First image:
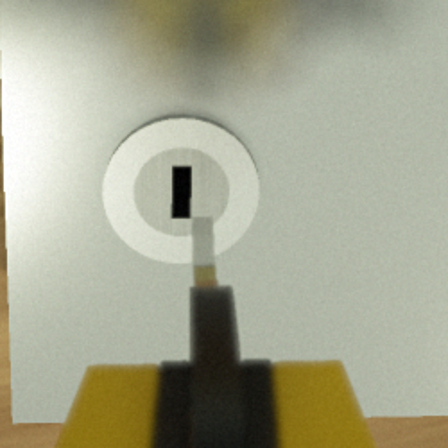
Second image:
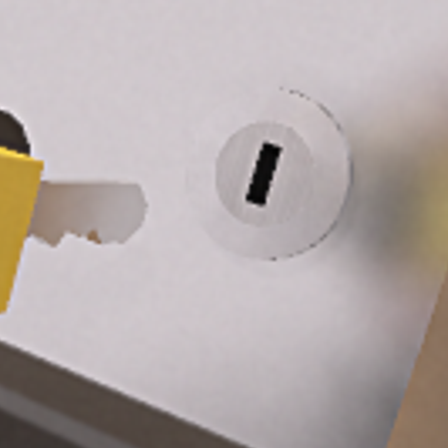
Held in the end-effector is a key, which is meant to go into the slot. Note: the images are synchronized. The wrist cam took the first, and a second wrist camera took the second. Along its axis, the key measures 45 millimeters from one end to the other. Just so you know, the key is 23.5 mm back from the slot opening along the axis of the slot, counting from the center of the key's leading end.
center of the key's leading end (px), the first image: (202, 233)
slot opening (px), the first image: (181, 192)
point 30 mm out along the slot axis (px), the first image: (174, 316)
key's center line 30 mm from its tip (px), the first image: (211, 416)
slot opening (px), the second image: (263, 174)
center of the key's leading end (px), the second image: (137, 212)
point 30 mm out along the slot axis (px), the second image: (143, 166)
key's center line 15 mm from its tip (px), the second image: (61, 213)
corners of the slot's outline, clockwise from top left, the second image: (263, 141), (282, 146), (264, 207), (244, 201)
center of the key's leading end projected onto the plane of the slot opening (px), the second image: (230, 213)
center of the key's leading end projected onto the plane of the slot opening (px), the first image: (201, 152)
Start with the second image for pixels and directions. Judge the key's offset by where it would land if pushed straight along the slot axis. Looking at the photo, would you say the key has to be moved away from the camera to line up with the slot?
No
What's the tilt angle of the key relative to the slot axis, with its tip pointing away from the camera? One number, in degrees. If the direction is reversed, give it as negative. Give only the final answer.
-1.5
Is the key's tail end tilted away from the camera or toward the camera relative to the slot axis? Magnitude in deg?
away, 1.5°
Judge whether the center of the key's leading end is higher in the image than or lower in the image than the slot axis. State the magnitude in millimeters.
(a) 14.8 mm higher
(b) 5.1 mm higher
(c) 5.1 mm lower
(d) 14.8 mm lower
c
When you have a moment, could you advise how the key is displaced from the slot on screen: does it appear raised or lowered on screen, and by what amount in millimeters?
Lowered, 5.1 mm
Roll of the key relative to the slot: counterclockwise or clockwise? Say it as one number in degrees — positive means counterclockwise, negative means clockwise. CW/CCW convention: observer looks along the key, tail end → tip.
+1.2
